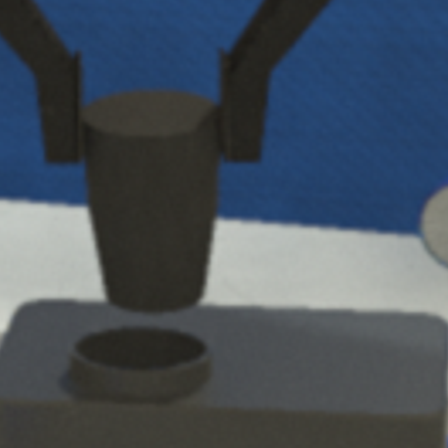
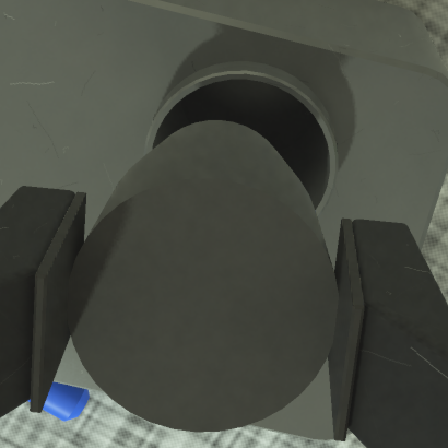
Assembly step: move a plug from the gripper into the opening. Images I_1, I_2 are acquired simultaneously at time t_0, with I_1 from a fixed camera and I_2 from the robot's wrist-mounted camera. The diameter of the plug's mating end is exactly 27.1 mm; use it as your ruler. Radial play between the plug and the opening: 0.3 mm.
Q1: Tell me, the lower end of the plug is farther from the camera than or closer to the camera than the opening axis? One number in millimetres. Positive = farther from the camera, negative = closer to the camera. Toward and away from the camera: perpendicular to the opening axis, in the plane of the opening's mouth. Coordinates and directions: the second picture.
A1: -0.2
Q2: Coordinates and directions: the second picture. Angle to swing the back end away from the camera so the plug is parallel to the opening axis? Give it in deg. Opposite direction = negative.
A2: 5
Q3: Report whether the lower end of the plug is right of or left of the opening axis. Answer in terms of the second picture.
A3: left
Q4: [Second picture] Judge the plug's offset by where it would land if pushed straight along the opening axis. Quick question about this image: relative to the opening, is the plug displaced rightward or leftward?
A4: It's displaced leftward.
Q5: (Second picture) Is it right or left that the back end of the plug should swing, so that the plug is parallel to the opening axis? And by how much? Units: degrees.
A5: left, 1 degree
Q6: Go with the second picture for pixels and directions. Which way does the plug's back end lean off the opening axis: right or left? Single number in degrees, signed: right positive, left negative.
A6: 1
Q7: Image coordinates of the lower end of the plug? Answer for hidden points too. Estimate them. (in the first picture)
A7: [155, 294]
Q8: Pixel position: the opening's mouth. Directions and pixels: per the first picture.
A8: [140, 347]
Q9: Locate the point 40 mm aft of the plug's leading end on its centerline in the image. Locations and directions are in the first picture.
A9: [151, 112]
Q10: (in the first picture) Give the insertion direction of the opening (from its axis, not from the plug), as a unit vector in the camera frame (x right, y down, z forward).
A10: [0.00, 0.96, 0.26]
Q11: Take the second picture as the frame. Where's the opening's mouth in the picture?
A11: [240, 165]
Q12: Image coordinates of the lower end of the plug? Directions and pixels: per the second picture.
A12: [216, 190]
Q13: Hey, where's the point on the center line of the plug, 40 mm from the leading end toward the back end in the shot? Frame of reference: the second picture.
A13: [203, 308]
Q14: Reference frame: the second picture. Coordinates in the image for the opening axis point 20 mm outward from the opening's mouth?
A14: [233, 218]
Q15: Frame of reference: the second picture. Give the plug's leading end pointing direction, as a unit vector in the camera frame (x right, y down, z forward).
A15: [-0.02, -0.22, 0.98]
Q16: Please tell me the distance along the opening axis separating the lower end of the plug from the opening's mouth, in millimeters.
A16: 11.9 mm
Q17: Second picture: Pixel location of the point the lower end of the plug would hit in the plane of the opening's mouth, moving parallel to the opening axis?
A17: [221, 160]
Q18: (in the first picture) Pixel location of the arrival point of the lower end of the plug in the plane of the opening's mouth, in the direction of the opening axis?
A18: [154, 348]
